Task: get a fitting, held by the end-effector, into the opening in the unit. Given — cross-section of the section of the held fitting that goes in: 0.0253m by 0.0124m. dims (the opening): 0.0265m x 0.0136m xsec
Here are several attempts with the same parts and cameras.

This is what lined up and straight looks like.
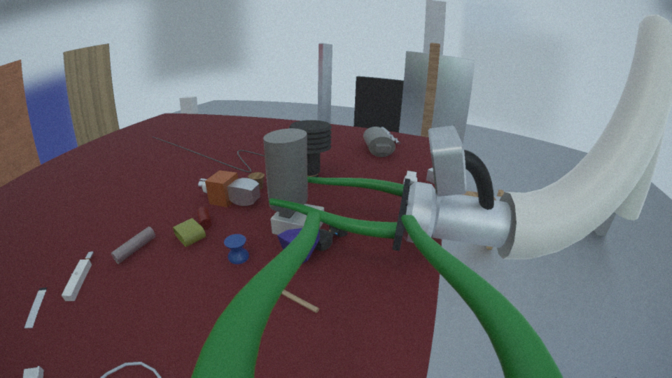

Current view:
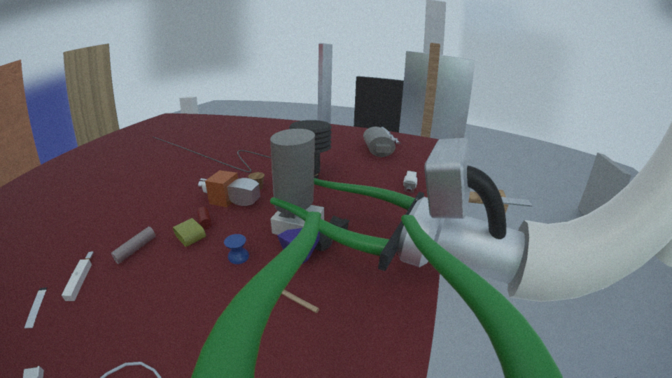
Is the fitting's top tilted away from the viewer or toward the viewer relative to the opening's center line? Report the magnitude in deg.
Toward, 2°
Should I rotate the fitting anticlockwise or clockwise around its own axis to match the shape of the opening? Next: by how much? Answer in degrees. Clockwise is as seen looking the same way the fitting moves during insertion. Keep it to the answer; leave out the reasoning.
Anticlockwise, 2°
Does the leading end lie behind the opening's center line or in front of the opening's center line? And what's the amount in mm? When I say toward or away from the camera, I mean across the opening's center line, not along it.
In front, 2.7 mm
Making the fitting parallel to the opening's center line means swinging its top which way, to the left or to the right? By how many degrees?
Left, 1°
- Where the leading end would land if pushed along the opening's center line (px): [294, 211]
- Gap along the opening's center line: 0.7 mm

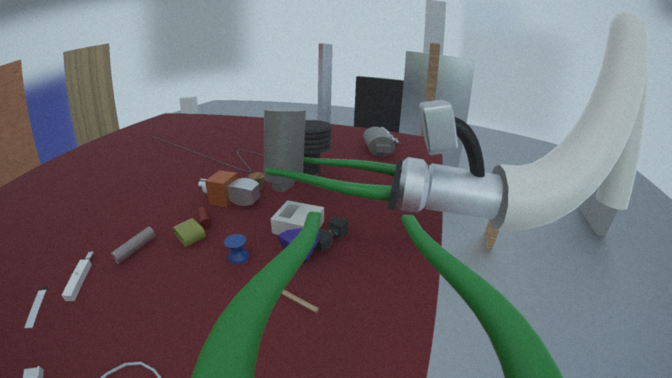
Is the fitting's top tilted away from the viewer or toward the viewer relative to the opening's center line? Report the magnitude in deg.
Away, 7°
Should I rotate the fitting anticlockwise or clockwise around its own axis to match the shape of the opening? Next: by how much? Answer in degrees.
Anticlockwise, 6°
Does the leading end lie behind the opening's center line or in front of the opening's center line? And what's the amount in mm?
Behind, 13.4 mm
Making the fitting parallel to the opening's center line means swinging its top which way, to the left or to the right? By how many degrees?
Left, 4°
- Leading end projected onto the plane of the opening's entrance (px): [284, 204]
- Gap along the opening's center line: 20.5 mm

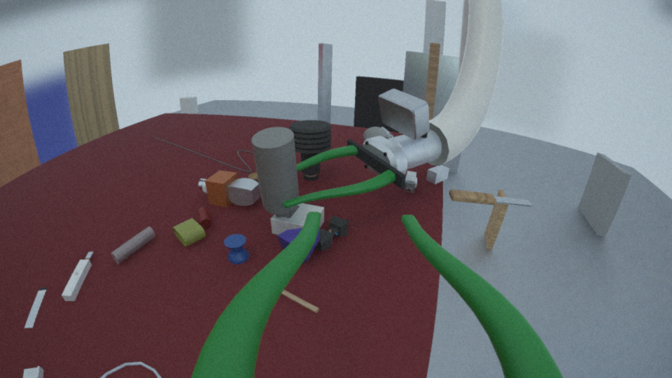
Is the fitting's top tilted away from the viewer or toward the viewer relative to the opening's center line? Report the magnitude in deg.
Toward, 6°
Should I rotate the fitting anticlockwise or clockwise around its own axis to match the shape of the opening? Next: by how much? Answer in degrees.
Clockwise, 24°
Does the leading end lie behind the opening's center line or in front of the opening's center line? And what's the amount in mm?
In front, 1.2 mm
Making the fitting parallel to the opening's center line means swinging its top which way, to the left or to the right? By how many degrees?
Right, 3°
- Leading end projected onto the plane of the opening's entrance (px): [282, 211]
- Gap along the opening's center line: 2.7 mm

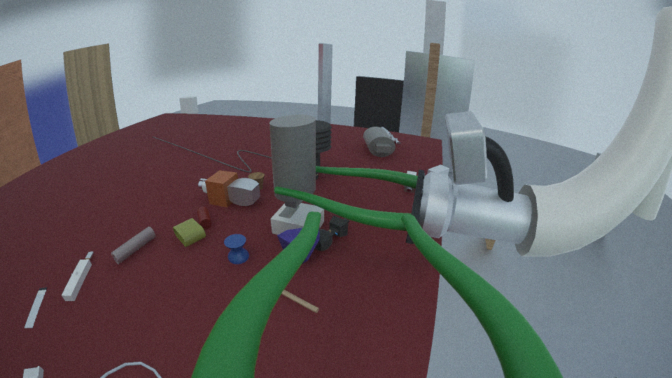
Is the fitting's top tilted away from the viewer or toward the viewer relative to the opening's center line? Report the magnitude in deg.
0°
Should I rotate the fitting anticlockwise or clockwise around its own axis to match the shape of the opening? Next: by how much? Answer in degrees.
Anticlockwise, 2°
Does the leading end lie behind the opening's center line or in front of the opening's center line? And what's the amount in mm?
In front, 9.6 mm
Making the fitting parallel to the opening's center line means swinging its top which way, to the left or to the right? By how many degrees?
0°
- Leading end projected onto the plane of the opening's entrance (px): [296, 215]
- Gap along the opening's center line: 16.4 mm

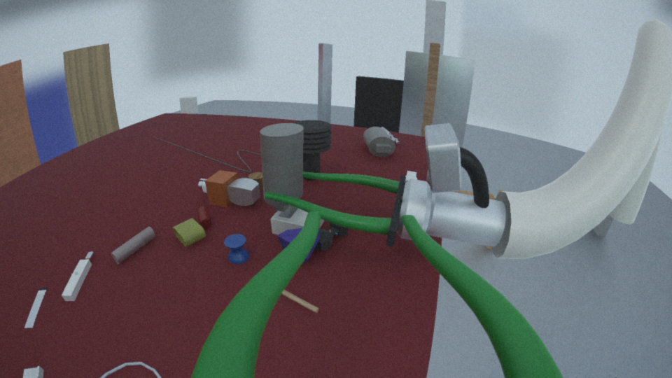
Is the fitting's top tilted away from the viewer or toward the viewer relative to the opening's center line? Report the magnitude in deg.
0°
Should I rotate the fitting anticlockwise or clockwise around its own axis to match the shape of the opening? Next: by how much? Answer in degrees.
0°
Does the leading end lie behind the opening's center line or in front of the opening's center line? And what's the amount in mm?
Behind, 3.1 mm
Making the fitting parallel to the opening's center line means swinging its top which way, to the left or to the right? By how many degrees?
Left, 2°
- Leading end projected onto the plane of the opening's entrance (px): [284, 209]
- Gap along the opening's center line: 5.3 mm
